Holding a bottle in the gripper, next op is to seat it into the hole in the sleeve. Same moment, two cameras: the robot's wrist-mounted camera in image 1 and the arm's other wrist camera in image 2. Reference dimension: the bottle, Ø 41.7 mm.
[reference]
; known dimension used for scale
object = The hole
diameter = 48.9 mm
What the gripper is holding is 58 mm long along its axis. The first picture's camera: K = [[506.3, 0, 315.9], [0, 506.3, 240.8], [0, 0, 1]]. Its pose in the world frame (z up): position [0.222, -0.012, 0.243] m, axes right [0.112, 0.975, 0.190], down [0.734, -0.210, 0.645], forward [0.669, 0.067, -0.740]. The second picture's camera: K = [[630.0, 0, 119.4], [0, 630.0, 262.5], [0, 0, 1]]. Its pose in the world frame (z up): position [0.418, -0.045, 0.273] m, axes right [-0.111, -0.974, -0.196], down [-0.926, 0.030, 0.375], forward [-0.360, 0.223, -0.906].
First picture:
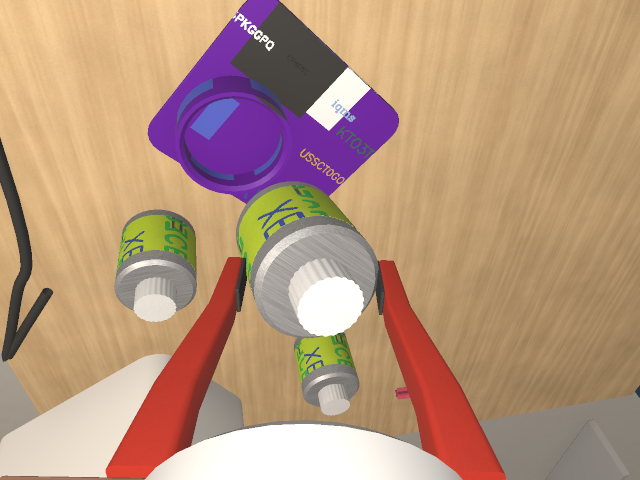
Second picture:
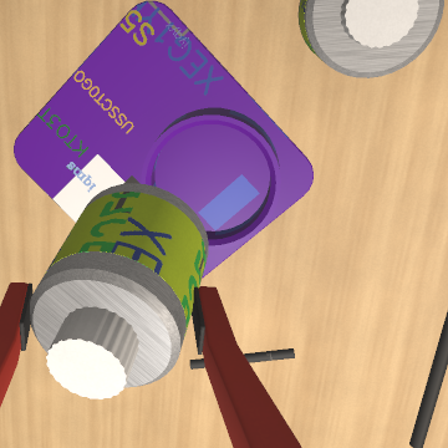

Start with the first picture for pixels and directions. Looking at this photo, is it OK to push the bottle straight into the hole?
Not yet. Tilt the bottle's rear end 6 degrees to the left and 14 degrees further from the camera, pivoting on its leading end. Shift the bottle 16 mm to the left. Then push it straight in.
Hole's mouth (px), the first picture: [235, 146]
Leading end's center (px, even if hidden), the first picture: [287, 229]
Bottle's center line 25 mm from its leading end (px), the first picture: [303, 257]
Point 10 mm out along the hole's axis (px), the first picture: [236, 157]
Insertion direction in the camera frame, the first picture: [-0.19, -0.65, 0.74]
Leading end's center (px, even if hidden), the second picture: [144, 238]
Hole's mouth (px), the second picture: [209, 185]
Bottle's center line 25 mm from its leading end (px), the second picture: [122, 287]
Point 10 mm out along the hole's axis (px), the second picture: [207, 191]
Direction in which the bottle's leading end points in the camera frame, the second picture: [0.28, -0.59, 0.76]
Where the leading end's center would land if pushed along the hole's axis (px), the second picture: [170, 182]
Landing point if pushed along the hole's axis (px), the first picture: [267, 144]
